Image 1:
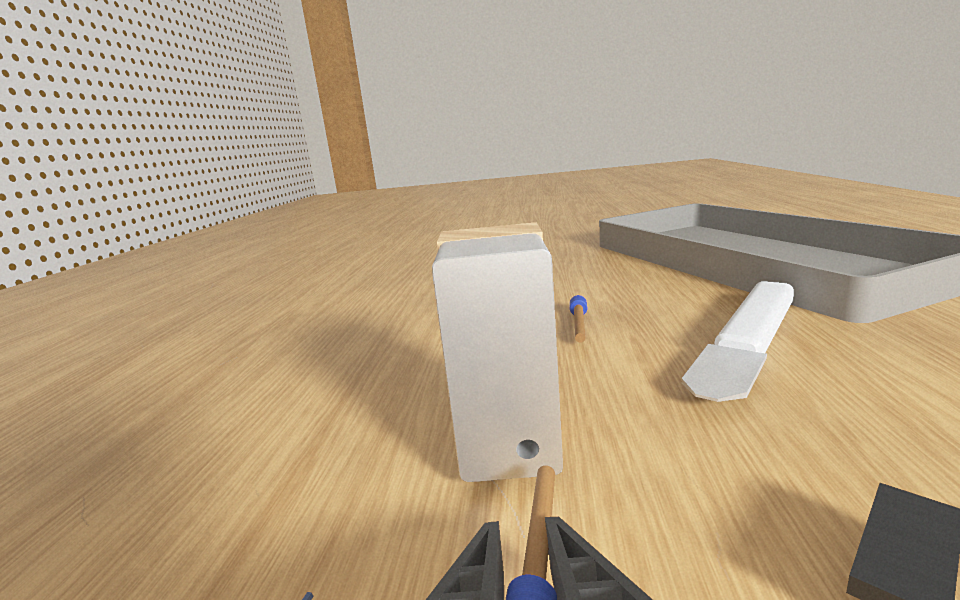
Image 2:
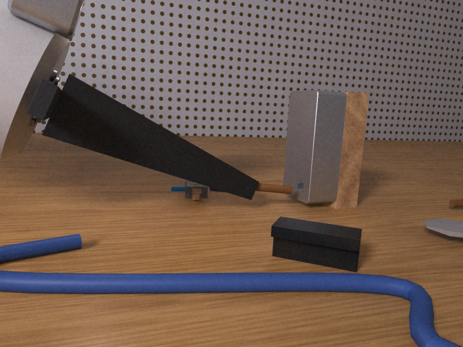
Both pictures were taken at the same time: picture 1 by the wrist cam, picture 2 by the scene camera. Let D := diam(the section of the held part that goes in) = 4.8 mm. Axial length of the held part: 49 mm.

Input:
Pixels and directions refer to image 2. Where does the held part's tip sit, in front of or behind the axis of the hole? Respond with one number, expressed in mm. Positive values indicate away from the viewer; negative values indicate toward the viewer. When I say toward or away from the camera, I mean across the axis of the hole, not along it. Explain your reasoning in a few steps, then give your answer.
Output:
Image 2: tip at [291, 190], hole at [300, 185]
Image 1: tip at [546, 473], hole at [527, 449]
Let g be the gap along the axis, d the offset away from image 2's camera, and s the offset downward in image 2
s ≈ 2.5 mm
In image 2 it looks 5.5 mm out along the axis: 0.83 g + 0.56 d = 5.5
In image 1 it looks 3.9 mm across the axis (right is positive): -0.98 d + 0.19 s = 3.9
Solving: g = 9.0 mm, d = -3.5 mm
Answer: -3.5
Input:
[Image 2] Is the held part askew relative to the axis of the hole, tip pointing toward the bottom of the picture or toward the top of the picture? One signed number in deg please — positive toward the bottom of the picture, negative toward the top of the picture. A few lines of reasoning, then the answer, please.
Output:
Tip at [291, 190]
20 mm back along its center line: [259, 187]
If it were straight, that would be at [261, 191]
The difference has a component of 4.6 px toward the top of the picture
At about 1.72 px/mm, that's 4.6 / 1.72 = 2.7 mm
Its rear end leans asin(2.7 / 20) = 8° that way, so its tip points toward the bottom of the picture
Answer: 8
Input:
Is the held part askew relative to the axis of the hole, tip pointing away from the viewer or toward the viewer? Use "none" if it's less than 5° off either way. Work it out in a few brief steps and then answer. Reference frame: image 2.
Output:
If it were straight, the held part would be seen about 58° from end-on
It's seen about 67° from end-on
Its rear end leans 67 - 58 = 9° away from the viewer, so its tip points toward the viewer
Answer: Toward
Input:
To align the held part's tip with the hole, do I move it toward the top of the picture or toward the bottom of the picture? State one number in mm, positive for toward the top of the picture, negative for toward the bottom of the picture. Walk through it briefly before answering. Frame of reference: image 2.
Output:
Tip at [291, 190], hole at [300, 185]
Gap along the axis ≈ 9.0 mm
Pushed straight in, it lands at [303, 189]
Its miss has a component of 4.1 px toward the bottom of the picture
Scale that way ≈ 1.64 px/mm
Offset = 4.1 / 1.64 = 2.5 mm
Answer: 2.5
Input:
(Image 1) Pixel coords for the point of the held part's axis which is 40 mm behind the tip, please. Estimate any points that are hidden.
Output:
[532, 594]
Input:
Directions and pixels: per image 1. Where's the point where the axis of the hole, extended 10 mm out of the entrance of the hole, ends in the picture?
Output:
[531, 472]
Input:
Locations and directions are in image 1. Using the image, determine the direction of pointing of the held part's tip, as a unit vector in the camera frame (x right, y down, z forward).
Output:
[0.20, -0.24, 0.95]
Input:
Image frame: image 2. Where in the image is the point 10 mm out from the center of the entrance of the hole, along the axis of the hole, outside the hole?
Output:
[286, 186]
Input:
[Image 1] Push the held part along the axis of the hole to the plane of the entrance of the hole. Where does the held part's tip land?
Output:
[542, 452]
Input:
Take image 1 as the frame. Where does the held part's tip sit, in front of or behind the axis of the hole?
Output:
Behind
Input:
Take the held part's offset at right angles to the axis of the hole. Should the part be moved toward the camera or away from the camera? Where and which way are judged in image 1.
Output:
toward the camera
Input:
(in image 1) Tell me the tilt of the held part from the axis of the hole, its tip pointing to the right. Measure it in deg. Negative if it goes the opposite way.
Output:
10
